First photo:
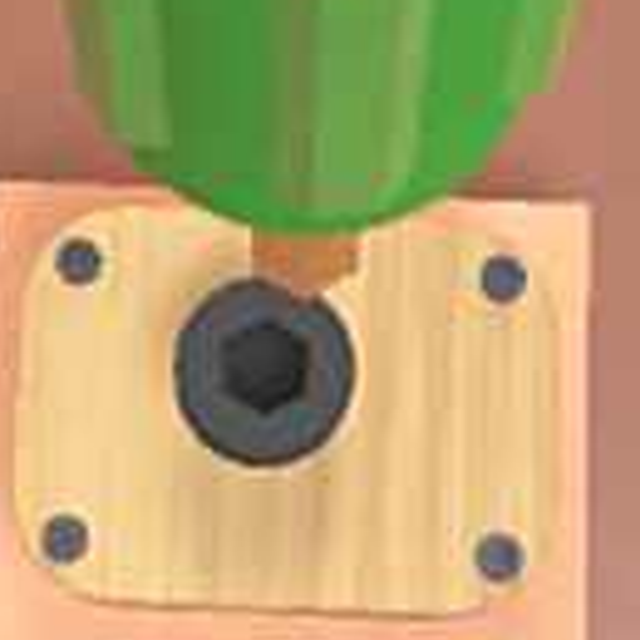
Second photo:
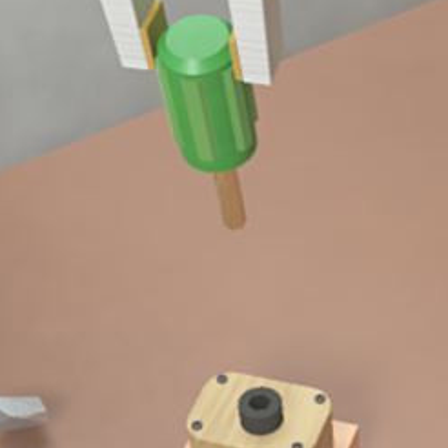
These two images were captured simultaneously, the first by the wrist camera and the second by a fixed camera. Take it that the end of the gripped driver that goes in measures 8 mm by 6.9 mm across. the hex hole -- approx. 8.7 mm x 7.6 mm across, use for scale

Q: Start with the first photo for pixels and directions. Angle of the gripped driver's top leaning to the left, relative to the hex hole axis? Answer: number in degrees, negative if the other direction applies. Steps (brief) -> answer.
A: Tip at (304, 243)
30 mm back along its center line: (308, 76)
If it were straight, that would be at (321, 172)
The difference has a component of 12.0 px to the left
At about 17.84 px/mm, that's 12.0 / 17.84 = 0.7 mm
Its top leans asin(0.7 / 30) = 1° that way, so its tip points to the right
Final answer: 1
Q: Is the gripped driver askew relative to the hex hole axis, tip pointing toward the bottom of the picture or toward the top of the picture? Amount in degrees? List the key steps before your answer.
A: Tip at (304, 243)
30 mm back along its center line: (308, 76)
If it were straight, that would be at (321, 172)
The difference has a component of 97.3 px toward the top of the picture
At about 17.69 px/mm, that's 97.3 / 17.69 = 5.5 mm
Its top leans asin(5.5 / 30) = 11° that way, so its tip points toward the bottom of the picture
Final answer: down, 11°
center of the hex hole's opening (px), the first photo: (265, 367)
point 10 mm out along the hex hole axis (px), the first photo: (267, 356)
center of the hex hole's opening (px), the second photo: (259, 401)
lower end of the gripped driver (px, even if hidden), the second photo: (235, 222)
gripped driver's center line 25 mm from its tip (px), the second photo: (225, 173)
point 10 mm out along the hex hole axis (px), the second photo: (257, 382)
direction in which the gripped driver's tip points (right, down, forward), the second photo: [0.08, 0.59, 0.80]
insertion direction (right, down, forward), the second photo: [0.05, 0.73, 0.68]
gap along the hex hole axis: 86.1 mm
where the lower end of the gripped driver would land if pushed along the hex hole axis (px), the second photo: (257, 401)
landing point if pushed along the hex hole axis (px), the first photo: (274, 367)
